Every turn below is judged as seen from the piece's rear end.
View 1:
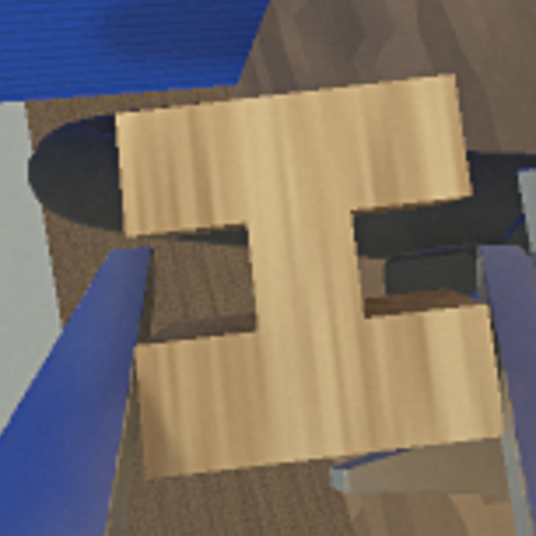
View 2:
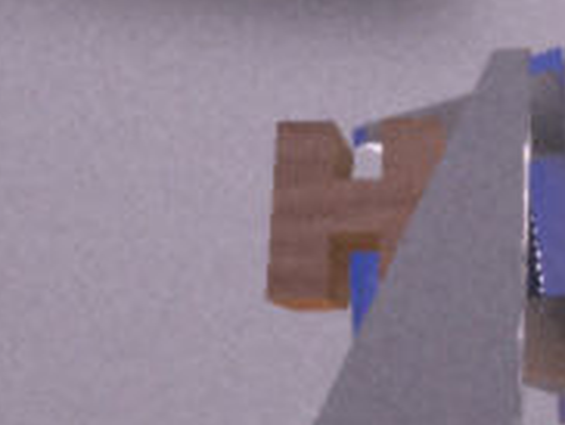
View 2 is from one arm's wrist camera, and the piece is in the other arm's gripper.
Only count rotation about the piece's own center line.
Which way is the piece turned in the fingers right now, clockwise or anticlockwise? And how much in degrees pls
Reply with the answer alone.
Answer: anticlockwise, 6°
